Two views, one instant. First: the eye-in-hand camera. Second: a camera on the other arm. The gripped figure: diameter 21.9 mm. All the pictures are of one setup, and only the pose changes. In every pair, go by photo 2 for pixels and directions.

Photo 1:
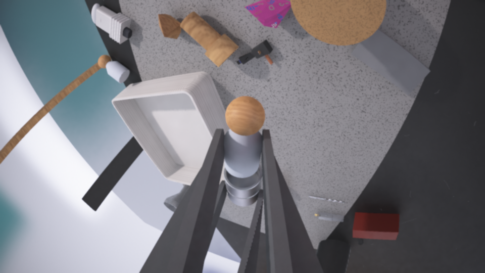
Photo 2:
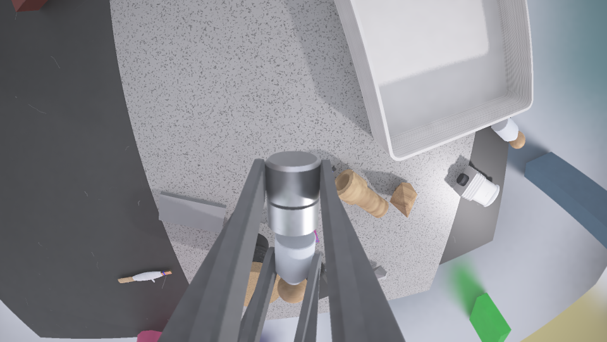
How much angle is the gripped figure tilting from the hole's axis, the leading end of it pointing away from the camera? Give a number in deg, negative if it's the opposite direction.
-5
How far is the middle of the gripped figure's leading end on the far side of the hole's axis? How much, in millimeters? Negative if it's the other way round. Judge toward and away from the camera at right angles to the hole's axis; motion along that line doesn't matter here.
1.5
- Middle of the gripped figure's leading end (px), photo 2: (295, 235)
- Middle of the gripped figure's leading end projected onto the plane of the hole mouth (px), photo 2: (295, 221)

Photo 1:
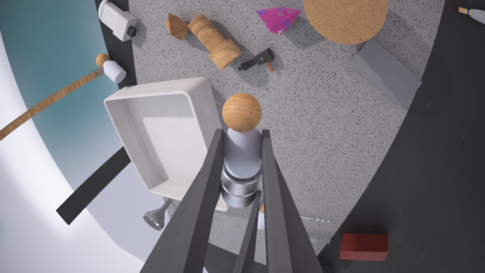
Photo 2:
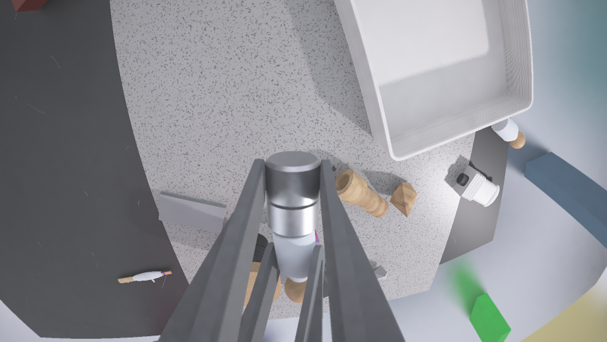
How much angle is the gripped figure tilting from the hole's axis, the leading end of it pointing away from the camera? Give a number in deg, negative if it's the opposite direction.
2
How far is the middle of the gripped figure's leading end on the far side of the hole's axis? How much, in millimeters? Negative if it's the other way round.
0.0
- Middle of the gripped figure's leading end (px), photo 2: (292, 227)
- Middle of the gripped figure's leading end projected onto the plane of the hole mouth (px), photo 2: (292, 222)

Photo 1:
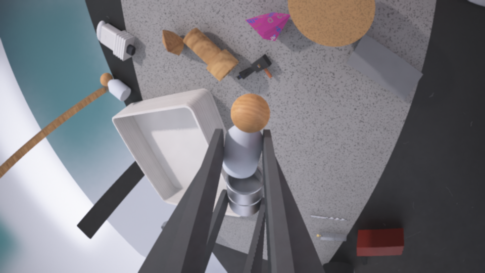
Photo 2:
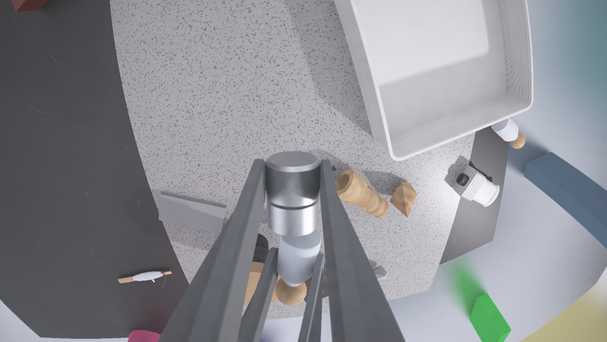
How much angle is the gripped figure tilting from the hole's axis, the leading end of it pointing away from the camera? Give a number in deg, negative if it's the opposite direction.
-2
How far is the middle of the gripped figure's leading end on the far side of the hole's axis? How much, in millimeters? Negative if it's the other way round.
2.3
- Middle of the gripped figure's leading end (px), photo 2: (301, 236)
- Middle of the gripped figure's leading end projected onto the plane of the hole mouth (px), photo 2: (301, 220)

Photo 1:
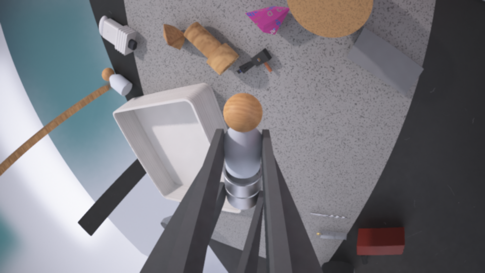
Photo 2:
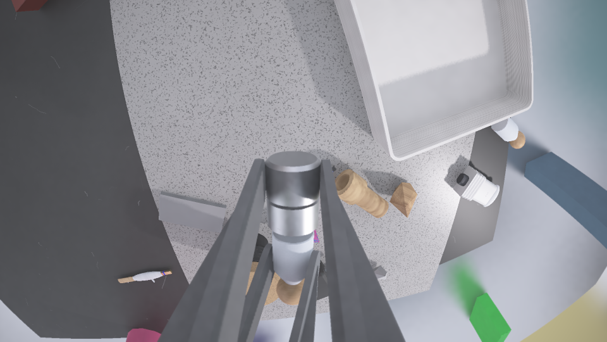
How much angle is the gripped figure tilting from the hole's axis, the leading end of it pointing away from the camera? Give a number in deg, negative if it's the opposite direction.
0
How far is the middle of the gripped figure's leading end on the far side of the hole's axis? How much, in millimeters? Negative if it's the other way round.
-0.1
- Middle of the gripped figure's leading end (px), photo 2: (292, 231)
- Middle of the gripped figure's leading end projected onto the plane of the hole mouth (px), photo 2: (292, 222)
